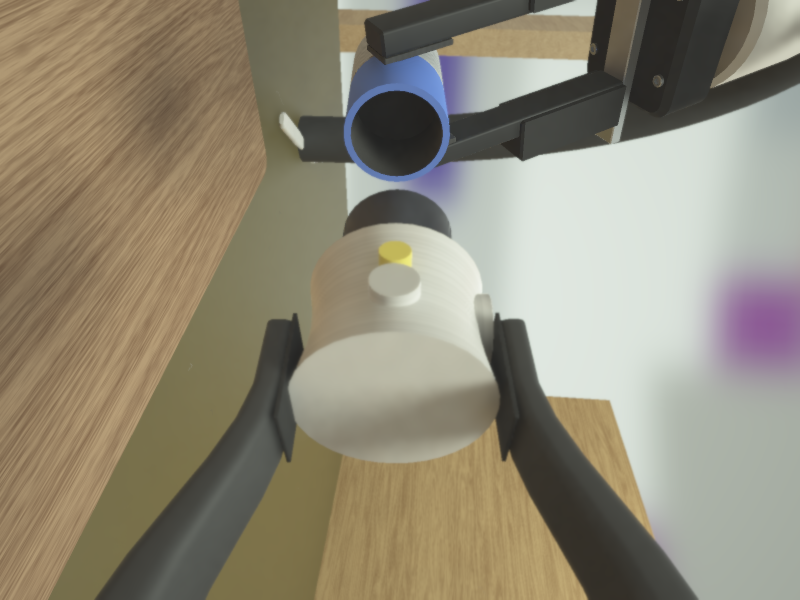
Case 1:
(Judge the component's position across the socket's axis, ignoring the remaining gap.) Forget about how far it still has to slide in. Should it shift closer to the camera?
Yes
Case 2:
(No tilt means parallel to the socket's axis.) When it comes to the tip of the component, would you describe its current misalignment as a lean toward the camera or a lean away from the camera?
Away
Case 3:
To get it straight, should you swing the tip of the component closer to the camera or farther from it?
closer
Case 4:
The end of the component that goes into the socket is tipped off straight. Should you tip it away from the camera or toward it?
toward
